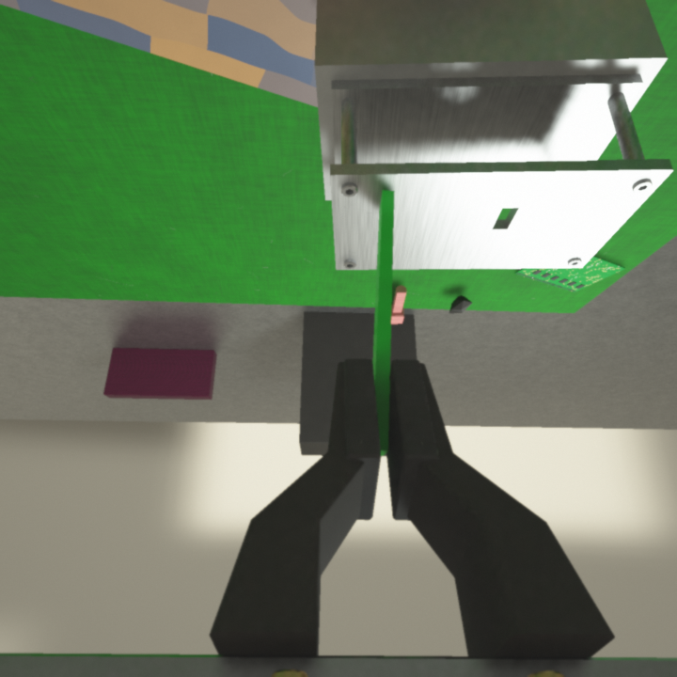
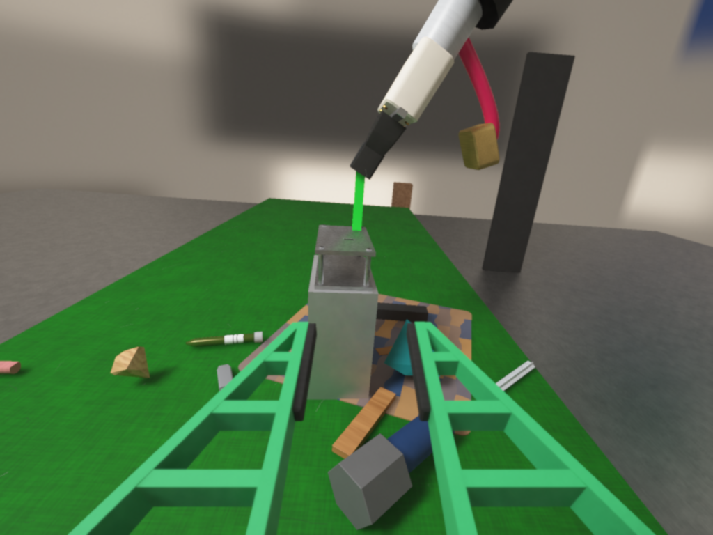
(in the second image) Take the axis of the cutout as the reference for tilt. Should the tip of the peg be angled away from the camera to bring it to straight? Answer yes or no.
yes
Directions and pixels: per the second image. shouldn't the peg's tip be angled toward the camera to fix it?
no
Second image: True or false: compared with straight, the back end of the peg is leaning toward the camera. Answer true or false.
false
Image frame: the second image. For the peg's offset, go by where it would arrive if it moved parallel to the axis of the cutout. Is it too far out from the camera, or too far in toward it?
Too far out from the camera, 40.0 mm.
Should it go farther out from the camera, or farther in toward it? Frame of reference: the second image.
Farther in toward the camera, 40.0 mm.
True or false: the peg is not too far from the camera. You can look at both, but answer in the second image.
False
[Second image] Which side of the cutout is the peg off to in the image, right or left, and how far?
Right, 7.0 mm
